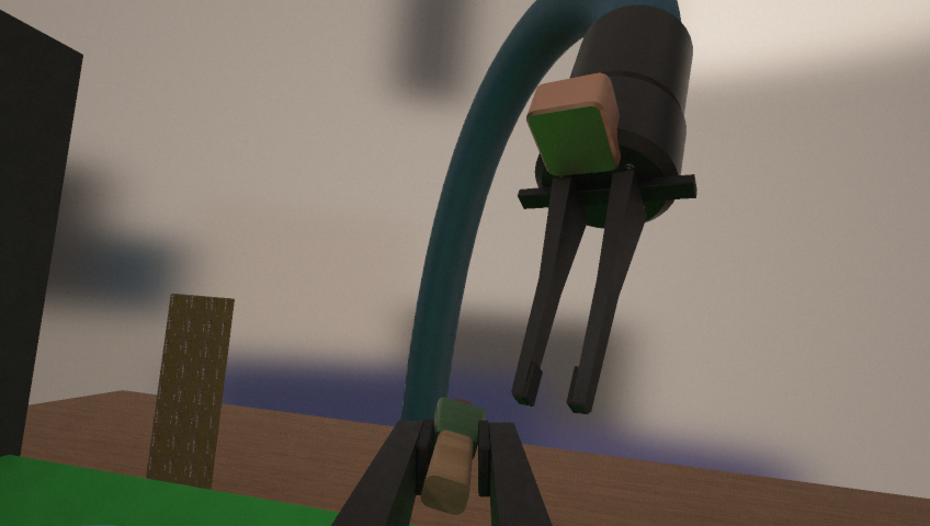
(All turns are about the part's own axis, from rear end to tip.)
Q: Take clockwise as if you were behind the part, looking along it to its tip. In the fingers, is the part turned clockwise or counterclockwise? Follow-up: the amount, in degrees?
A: clockwise, 15 degrees

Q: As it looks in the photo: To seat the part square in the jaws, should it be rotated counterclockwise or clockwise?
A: counterclockwise
